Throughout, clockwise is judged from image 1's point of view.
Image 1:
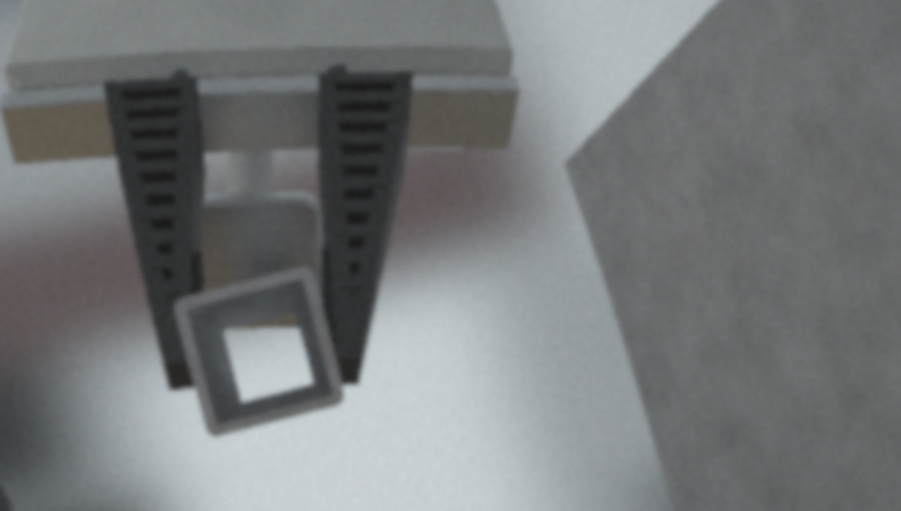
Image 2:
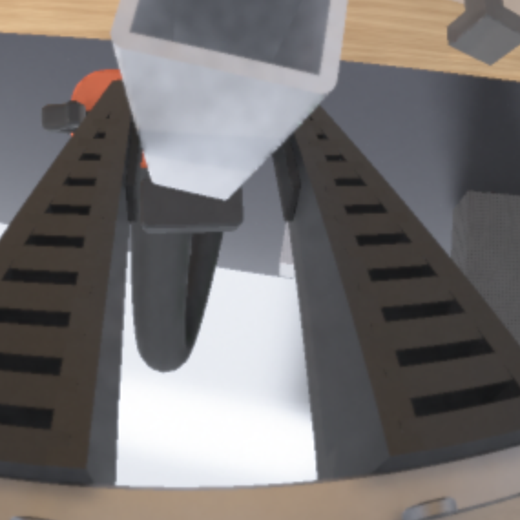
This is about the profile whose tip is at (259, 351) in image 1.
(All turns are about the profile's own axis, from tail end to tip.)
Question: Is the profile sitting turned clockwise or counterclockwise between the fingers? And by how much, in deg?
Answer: counterclockwise, 13°
